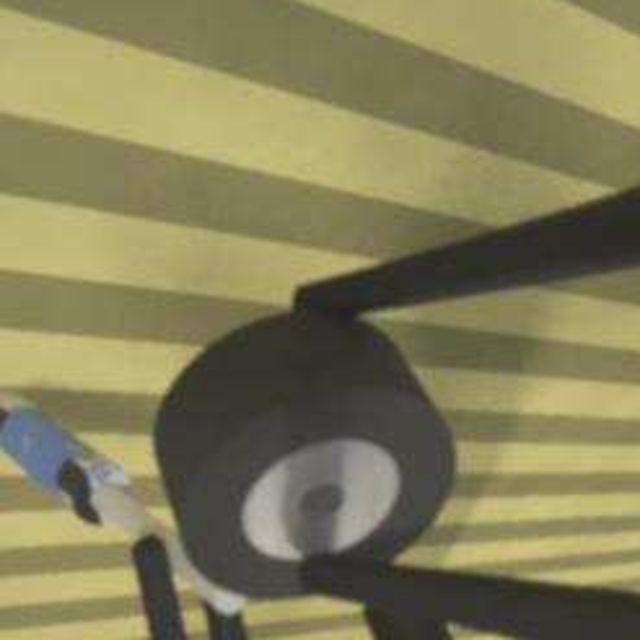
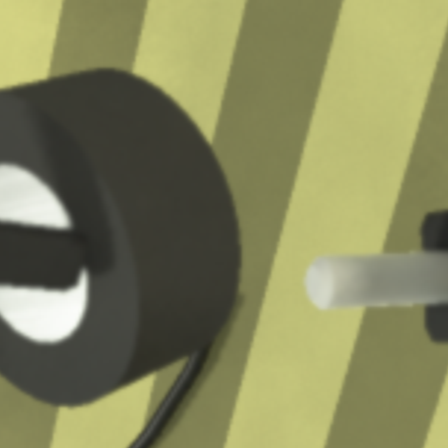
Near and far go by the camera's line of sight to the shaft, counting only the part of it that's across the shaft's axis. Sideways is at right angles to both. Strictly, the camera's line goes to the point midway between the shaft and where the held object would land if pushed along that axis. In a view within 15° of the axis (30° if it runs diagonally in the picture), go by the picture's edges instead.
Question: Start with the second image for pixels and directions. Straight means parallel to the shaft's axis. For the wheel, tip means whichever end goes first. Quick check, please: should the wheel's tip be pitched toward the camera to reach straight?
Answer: Yes
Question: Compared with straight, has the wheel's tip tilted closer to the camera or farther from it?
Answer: Farther from the camera.
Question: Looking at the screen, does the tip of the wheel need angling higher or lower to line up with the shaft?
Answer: Lower
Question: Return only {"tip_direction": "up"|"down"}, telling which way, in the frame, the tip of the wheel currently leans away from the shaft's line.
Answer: {"tip_direction": "up"}
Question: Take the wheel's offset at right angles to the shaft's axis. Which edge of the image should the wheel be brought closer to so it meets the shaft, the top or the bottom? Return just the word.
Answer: bottom
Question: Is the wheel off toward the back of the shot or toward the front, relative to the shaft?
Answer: Toward the back
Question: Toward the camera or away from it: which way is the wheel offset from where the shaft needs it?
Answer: Away
